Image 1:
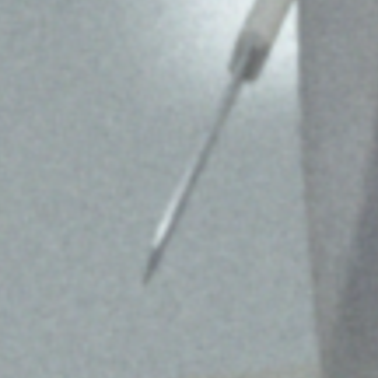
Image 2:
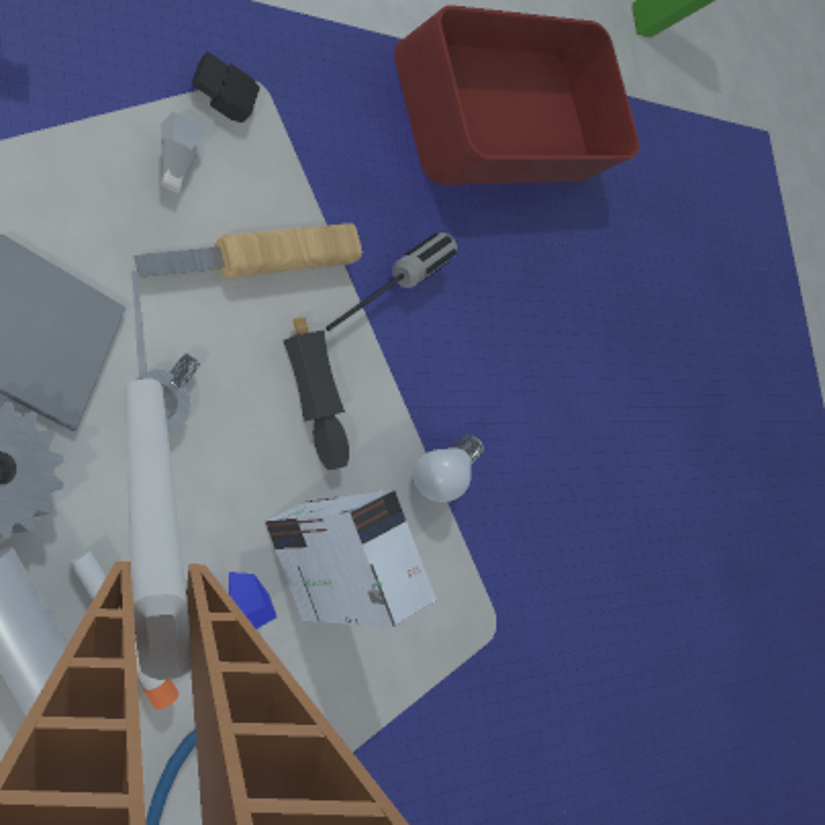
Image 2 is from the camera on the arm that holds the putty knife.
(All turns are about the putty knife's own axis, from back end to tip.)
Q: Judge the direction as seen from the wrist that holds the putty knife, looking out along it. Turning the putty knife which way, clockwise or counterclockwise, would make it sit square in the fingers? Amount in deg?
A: Clockwise, 9°
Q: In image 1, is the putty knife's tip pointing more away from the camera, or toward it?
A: Toward
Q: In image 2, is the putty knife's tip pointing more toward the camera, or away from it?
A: Away
